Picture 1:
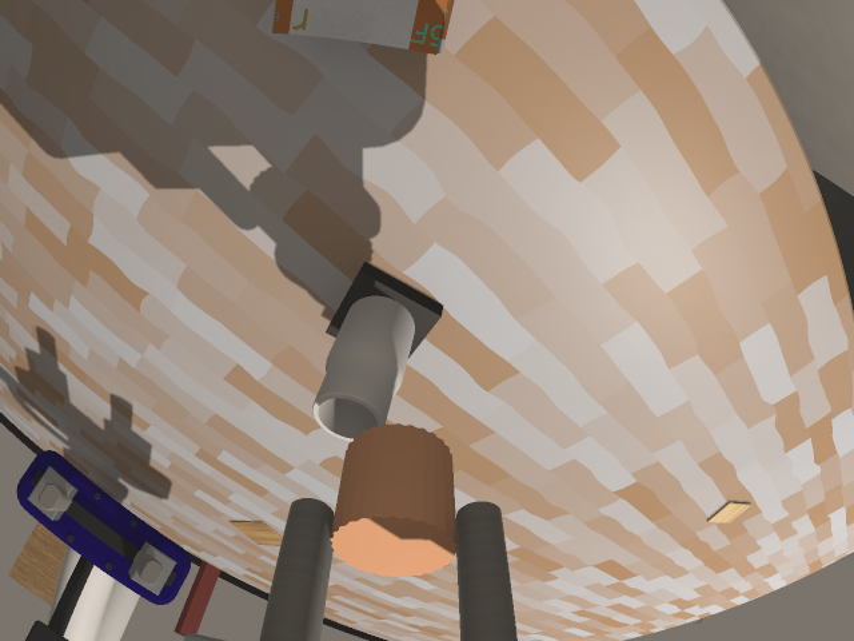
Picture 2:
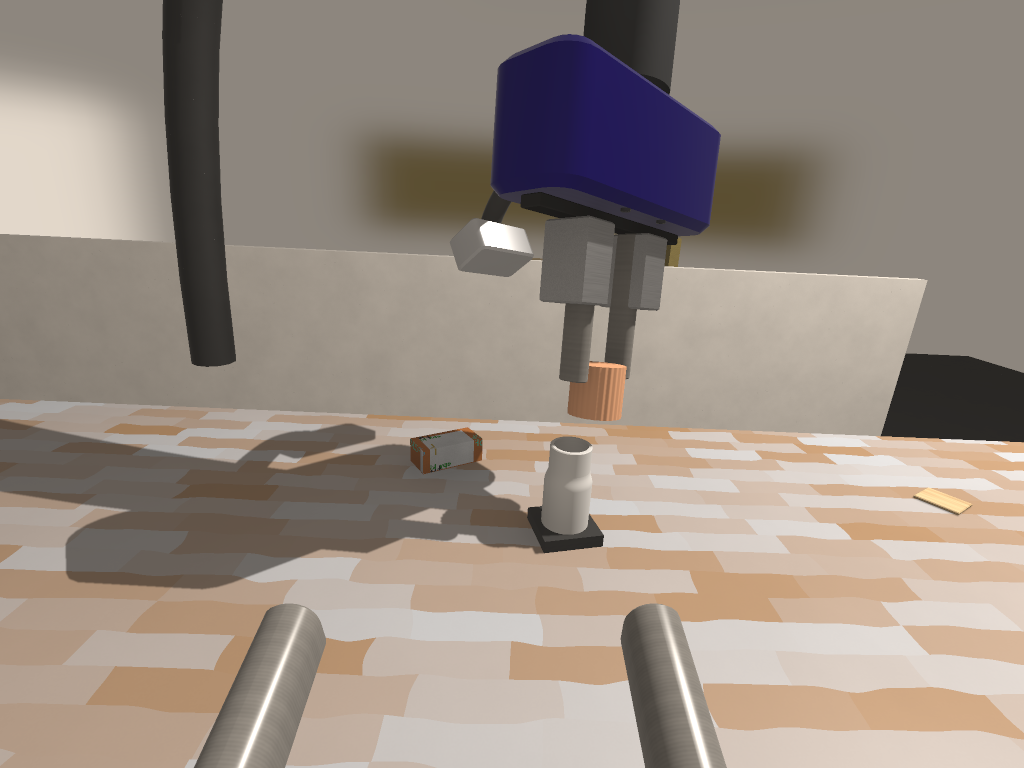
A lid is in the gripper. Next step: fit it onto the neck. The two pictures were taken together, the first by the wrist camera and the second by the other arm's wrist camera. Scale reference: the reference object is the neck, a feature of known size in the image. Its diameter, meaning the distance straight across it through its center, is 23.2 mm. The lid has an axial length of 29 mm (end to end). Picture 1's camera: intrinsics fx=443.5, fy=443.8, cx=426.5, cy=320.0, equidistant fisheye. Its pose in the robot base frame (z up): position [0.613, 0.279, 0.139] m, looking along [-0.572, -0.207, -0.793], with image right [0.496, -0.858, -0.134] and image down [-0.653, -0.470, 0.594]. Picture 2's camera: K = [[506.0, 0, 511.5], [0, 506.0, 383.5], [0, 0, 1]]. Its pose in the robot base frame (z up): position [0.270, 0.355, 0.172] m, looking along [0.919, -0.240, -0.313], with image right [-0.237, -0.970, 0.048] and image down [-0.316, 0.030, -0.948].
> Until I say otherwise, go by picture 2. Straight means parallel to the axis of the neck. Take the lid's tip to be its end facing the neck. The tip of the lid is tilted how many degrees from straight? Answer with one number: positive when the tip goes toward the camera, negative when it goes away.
+10°
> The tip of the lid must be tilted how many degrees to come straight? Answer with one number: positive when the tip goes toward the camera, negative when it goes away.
-10°
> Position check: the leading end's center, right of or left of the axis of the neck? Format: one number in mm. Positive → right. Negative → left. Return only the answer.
10.7
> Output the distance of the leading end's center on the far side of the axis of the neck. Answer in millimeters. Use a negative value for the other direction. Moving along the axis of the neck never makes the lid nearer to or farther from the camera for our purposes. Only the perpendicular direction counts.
15.0
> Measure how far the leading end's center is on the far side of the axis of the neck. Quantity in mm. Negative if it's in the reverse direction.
15.0
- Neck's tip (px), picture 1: [347, 419]
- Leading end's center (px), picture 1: [398, 461]
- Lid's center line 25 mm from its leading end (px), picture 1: [394, 537]
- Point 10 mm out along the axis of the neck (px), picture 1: [338, 445]
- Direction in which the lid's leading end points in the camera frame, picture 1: [0.00, -0.51, 0.86]
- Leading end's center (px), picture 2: [594, 414]
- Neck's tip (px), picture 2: [571, 444]
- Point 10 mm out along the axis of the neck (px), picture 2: [573, 428]
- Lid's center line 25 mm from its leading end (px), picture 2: [598, 370]
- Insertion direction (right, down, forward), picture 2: [-0.05, 0.95, 0.31]
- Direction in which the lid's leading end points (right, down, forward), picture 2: [-0.07, 0.99, 0.15]
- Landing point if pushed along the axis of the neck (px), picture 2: [591, 436]
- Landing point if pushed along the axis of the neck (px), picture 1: [406, 426]
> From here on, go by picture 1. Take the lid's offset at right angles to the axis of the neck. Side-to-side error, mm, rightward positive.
17.7 mm
